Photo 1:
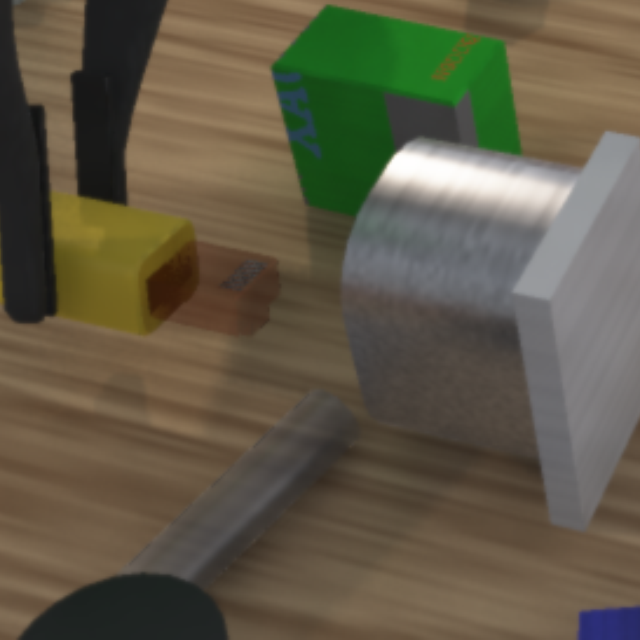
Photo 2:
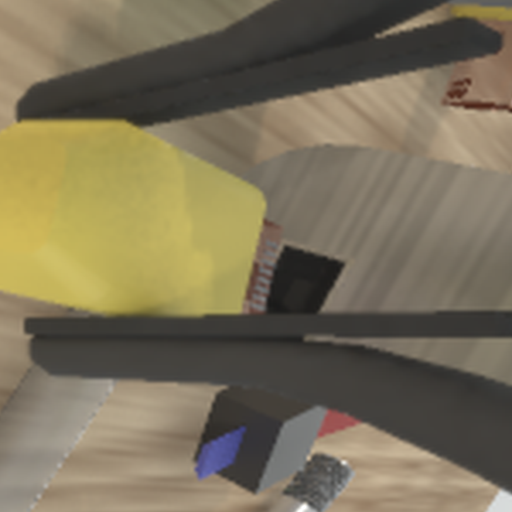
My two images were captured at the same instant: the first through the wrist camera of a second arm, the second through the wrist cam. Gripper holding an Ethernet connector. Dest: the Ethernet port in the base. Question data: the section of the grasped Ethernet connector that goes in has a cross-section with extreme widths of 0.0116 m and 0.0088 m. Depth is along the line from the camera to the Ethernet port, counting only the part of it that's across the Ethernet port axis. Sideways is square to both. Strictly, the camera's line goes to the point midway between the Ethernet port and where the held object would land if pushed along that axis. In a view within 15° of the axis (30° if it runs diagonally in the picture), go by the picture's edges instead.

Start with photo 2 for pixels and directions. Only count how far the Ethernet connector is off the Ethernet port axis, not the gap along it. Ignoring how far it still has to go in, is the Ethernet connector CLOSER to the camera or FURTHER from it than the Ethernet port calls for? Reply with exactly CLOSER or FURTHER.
CLOSER
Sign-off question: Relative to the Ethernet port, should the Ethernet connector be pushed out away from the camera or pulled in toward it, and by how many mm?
Out away from the camera, 1.9 mm
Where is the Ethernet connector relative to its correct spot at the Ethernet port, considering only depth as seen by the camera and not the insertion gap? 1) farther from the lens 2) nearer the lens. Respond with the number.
2
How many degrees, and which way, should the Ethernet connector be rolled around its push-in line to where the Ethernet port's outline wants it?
13° clockwise.
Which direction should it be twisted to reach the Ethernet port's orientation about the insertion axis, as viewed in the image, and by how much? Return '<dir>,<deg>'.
clockwise,13
